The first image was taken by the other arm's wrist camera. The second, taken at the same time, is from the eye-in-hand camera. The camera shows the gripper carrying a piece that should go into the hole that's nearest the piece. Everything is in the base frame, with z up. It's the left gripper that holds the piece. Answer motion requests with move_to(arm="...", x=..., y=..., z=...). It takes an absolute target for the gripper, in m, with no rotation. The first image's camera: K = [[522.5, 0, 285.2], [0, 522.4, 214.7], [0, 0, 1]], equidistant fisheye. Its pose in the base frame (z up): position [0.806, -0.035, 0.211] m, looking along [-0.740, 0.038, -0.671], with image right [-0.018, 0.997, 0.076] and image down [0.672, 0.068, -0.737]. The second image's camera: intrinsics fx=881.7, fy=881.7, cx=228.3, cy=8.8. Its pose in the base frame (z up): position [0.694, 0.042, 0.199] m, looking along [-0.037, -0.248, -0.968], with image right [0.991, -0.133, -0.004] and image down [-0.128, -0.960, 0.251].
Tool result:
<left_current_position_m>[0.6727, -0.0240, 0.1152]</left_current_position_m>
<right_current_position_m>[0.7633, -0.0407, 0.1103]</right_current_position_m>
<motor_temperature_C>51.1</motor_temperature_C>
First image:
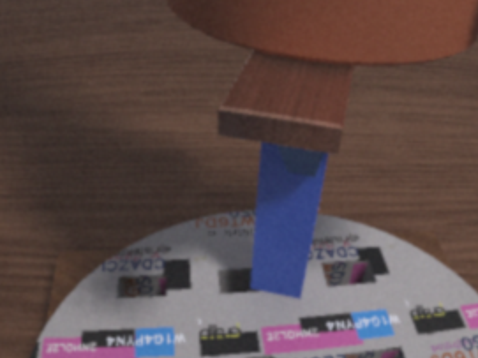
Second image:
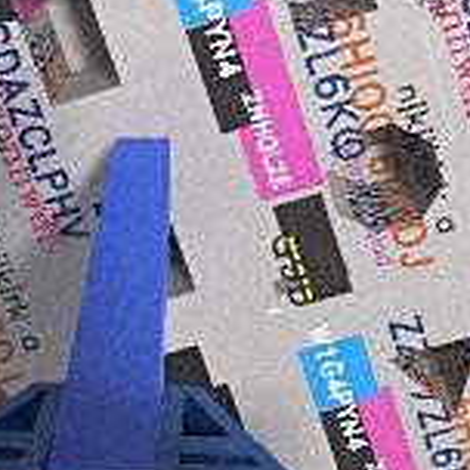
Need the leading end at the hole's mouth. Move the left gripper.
move_to(arm="left", x=0.6710, y=-0.0366, z=0.1145)
